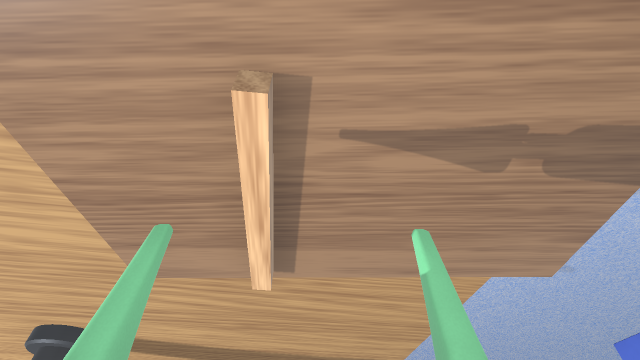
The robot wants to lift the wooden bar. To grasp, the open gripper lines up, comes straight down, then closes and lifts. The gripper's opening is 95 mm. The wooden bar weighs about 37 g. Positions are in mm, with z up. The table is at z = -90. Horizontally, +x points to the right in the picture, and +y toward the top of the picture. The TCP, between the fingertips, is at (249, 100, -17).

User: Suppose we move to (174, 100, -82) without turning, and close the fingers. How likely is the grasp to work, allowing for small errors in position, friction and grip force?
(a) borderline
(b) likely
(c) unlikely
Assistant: c
